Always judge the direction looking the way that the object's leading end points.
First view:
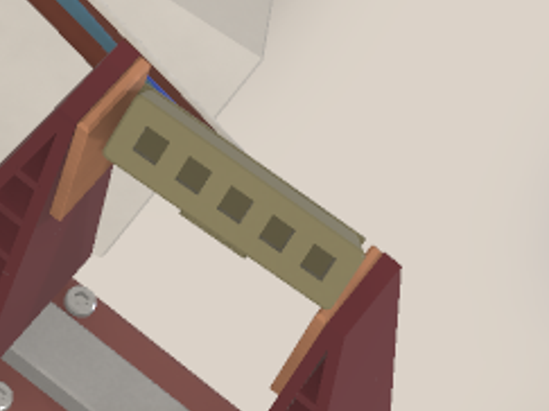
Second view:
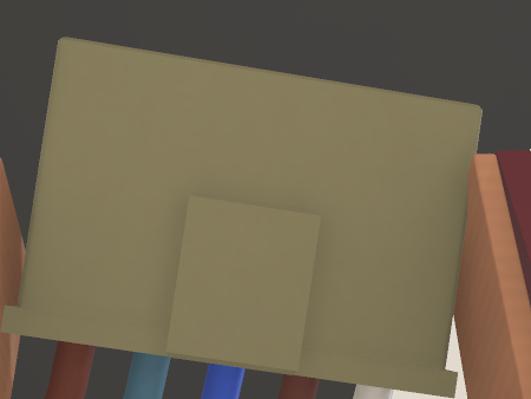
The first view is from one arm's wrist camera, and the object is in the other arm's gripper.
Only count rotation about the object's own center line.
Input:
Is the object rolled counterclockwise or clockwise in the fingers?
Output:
Clockwise
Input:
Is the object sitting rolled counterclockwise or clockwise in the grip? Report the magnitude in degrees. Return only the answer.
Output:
3° clockwise
